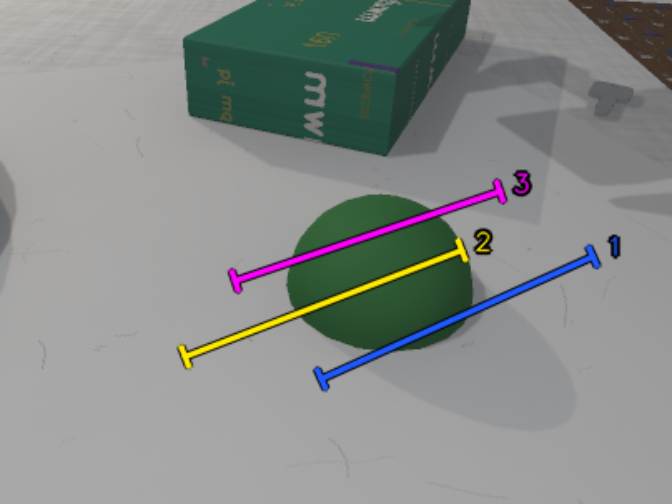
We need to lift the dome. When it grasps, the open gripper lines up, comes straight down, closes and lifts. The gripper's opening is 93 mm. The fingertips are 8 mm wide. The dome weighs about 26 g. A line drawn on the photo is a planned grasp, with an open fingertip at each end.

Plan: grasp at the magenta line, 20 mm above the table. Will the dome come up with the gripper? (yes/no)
no
